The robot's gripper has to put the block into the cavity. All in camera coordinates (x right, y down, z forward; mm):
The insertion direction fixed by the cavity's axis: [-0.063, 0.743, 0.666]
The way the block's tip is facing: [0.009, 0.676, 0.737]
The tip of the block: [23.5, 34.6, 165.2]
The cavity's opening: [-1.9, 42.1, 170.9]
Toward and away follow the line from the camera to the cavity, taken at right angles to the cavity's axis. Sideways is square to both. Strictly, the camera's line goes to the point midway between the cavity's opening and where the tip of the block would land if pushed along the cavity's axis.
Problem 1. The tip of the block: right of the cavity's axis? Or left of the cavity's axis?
right

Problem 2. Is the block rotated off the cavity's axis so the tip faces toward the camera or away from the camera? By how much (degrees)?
6.3° away

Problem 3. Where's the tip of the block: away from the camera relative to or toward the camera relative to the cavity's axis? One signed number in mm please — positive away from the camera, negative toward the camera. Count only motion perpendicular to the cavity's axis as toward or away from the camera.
5.5

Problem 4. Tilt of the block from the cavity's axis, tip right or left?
right
